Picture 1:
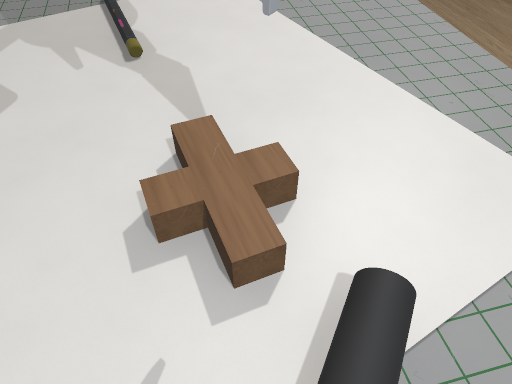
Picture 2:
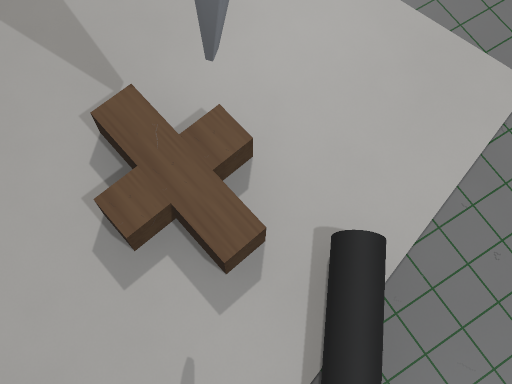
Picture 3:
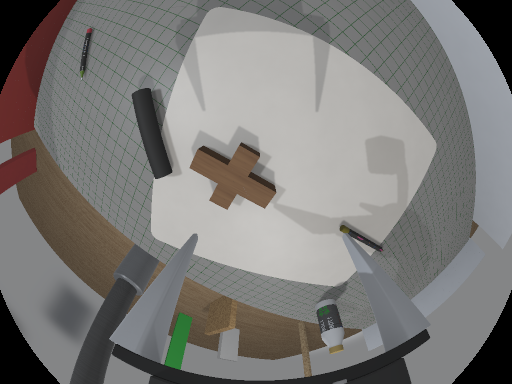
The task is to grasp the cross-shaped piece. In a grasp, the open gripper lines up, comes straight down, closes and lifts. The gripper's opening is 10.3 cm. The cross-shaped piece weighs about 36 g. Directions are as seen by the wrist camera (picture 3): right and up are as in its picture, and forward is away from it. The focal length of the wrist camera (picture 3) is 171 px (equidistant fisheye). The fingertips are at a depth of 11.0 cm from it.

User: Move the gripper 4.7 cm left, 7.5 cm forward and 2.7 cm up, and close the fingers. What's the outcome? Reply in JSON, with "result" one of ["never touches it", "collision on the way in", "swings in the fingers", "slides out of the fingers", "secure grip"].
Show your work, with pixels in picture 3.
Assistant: Open fingertips: [180, 194] and [270, 195]
Their height above the table: 1.3 cm
Way in: a finger hits the cross-shaped piece at [270, 199].
Answer: {"result": "collision on the way in"}

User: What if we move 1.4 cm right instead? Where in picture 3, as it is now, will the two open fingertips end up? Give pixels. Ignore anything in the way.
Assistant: [217, 236] and [358, 233]

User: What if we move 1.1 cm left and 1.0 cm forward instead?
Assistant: [188, 231] and [324, 233]

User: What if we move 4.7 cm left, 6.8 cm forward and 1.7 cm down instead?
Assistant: [179, 233] and [270, 237]

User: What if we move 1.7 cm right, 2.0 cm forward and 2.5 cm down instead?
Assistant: [227, 259] and [346, 255]
